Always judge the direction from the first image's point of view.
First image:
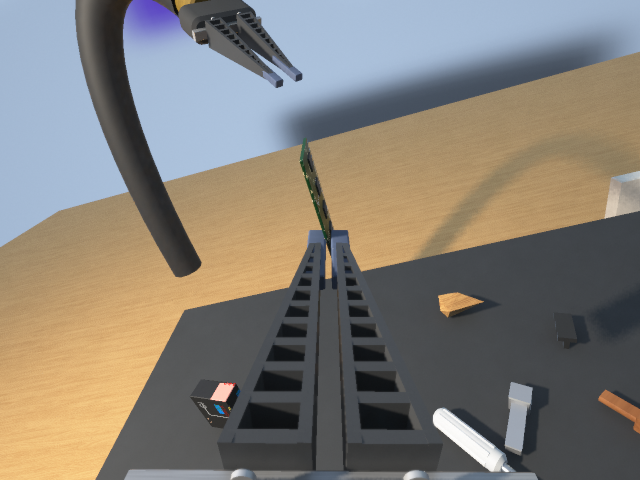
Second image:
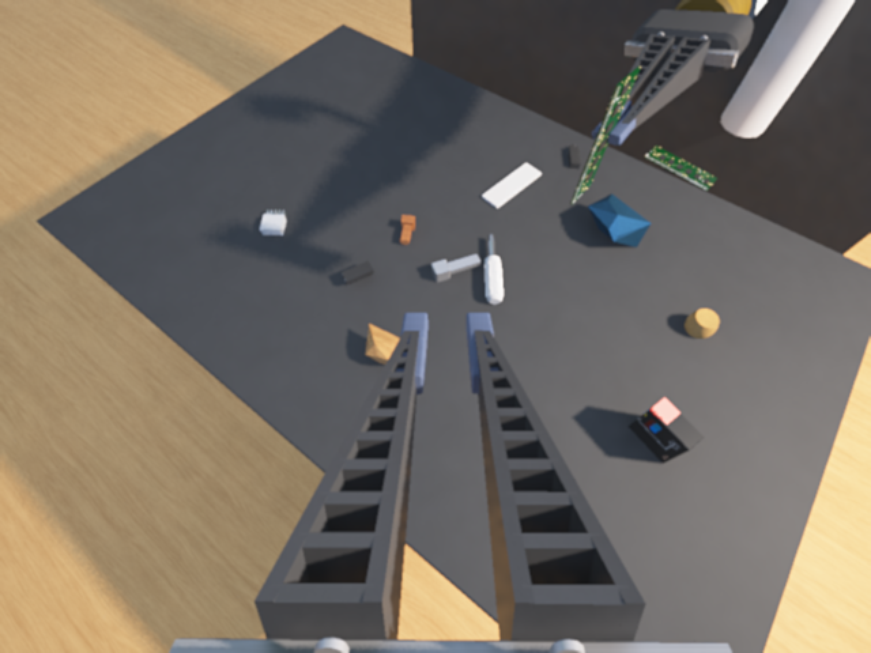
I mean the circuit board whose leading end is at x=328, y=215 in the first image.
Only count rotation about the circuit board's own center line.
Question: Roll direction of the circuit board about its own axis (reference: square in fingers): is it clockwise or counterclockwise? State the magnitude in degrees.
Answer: 14.4 degrees counterclockwise
